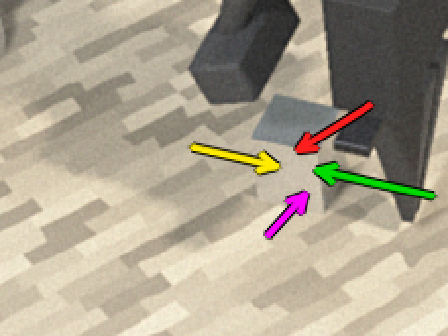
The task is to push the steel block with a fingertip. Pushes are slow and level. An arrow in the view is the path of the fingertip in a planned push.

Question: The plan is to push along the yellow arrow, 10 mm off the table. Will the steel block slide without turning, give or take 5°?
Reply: Yes.

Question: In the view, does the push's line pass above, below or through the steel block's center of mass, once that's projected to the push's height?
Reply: Through it

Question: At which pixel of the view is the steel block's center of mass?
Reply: (299, 154)

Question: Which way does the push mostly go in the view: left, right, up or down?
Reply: right

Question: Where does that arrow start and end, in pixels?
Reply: From (193, 147) to (276, 166)
